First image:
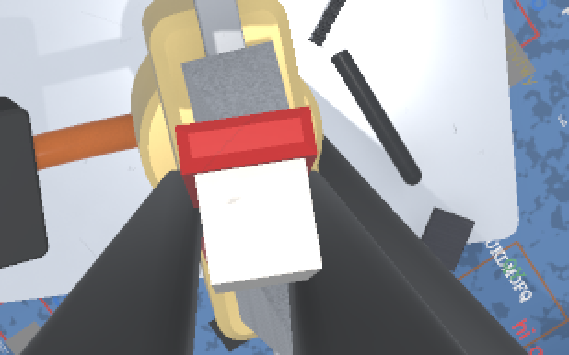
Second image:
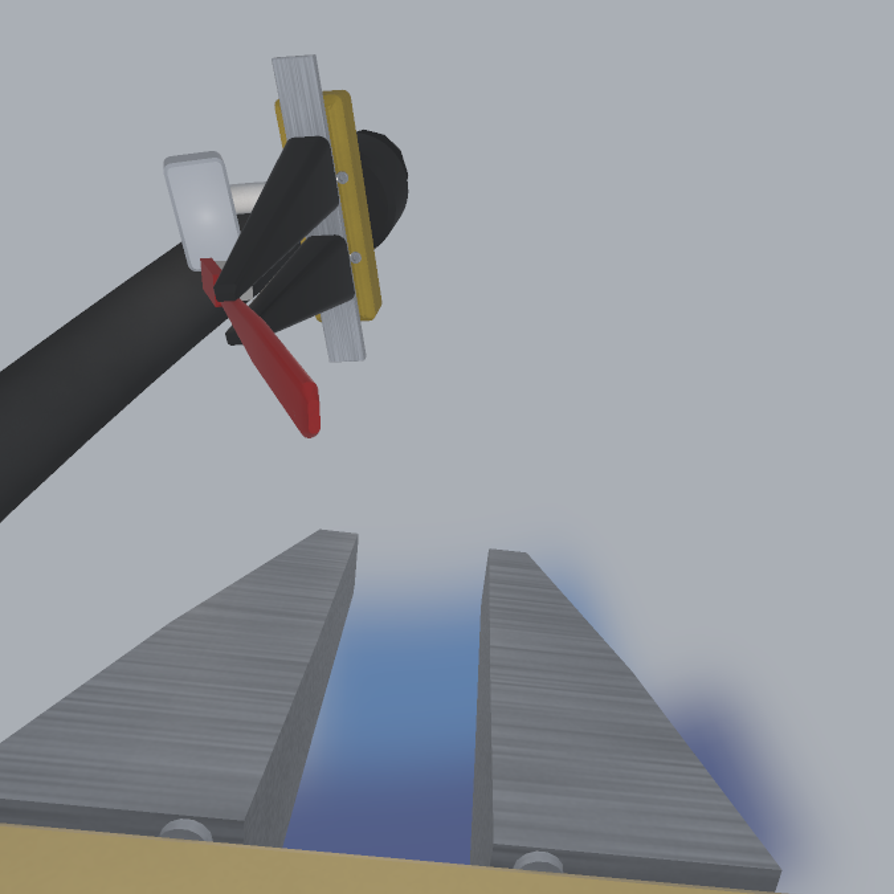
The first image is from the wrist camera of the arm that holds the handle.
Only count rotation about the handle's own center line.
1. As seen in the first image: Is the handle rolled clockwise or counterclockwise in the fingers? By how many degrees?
Counterclockwise, 9 degrees

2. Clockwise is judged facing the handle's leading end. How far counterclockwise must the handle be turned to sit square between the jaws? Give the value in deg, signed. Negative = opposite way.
9

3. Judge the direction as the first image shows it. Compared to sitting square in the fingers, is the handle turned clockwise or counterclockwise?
Counterclockwise
